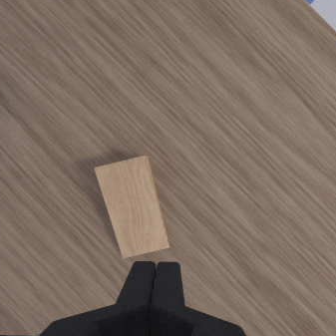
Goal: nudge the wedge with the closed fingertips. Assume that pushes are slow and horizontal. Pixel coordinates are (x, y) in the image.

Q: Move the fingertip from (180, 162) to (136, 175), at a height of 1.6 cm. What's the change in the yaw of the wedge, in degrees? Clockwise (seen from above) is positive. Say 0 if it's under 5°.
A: -19
